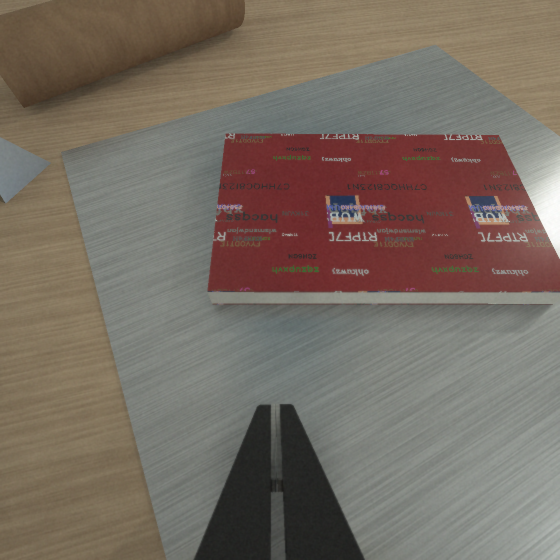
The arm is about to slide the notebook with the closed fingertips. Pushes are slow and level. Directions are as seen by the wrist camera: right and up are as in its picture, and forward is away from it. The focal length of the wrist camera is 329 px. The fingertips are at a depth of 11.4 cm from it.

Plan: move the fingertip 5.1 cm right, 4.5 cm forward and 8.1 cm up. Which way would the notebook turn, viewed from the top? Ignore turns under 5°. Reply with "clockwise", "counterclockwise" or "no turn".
no turn

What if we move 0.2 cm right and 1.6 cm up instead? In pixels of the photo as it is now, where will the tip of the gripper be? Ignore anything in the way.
(280, 361)

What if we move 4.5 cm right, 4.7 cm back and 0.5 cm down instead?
(493, 522)

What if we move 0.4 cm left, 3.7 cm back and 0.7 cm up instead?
(257, 440)

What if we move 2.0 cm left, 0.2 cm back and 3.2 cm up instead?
(217, 317)

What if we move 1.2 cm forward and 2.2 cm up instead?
(275, 338)
